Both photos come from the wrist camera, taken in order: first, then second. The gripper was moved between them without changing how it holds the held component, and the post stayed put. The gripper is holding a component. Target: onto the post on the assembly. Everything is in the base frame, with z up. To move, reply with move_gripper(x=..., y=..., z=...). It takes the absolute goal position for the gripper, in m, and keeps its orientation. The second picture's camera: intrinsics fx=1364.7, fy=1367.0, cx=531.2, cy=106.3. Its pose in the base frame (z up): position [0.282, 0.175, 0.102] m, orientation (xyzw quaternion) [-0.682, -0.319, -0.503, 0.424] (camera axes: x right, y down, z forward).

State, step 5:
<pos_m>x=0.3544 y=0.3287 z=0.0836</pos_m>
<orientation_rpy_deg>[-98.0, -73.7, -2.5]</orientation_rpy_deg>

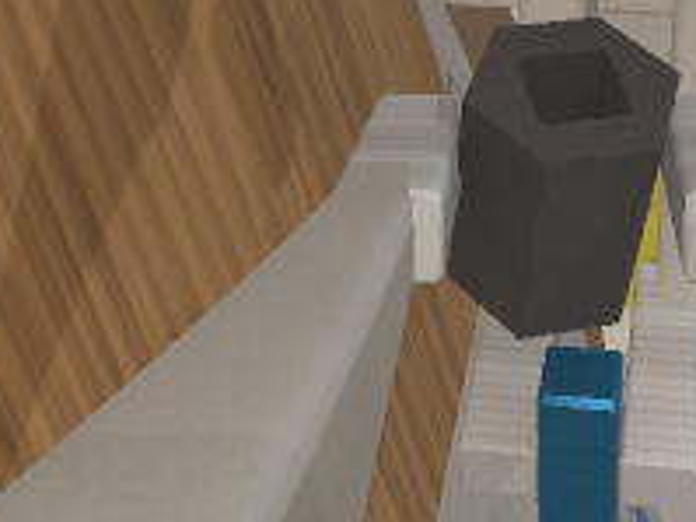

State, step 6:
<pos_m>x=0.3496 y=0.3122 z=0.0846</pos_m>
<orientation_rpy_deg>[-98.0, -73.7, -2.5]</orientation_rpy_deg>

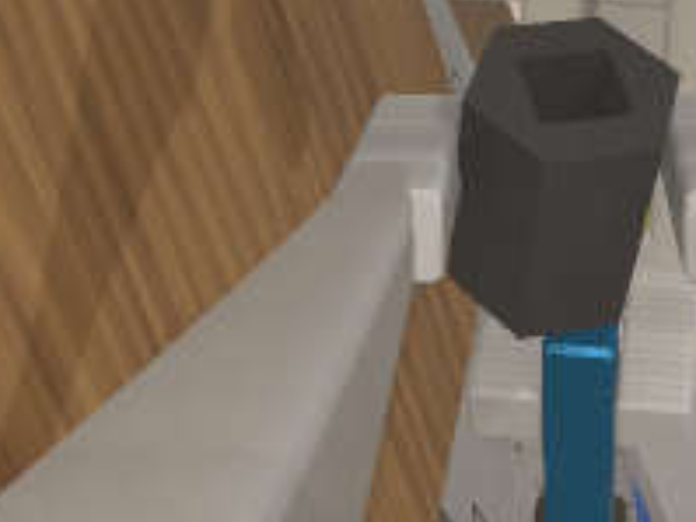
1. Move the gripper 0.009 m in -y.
move_gripper(x=0.3496, y=0.3032, z=0.0846)
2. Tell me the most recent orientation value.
[-98.0, -73.7, -2.5]
